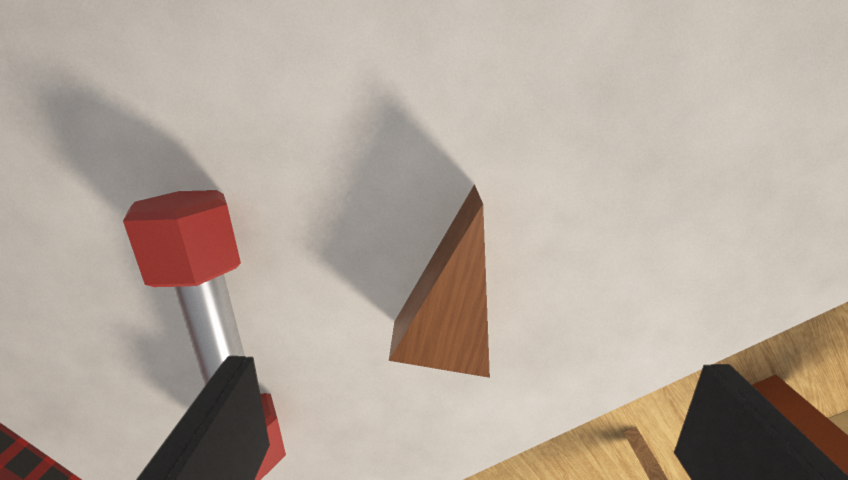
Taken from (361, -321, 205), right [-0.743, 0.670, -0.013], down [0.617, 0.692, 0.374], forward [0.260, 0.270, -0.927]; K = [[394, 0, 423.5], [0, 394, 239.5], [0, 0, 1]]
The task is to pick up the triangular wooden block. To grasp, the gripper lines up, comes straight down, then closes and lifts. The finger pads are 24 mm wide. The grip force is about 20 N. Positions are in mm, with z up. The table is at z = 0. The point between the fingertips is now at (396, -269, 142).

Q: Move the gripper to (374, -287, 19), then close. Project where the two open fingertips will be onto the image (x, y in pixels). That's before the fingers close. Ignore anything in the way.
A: (366, 157) and (551, 159)

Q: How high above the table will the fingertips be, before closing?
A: 19 mm

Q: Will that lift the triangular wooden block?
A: No

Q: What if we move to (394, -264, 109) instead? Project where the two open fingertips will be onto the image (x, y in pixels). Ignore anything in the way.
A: (323, 322) and (628, 326)

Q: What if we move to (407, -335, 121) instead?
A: (29, 176) and (429, 182)

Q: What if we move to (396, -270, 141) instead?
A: (261, 394) and (679, 401)

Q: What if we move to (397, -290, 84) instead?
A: (279, 233) and (542, 236)

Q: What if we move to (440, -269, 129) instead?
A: (177, 447) and (502, 453)

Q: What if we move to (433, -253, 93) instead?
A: (284, 376) and (527, 380)
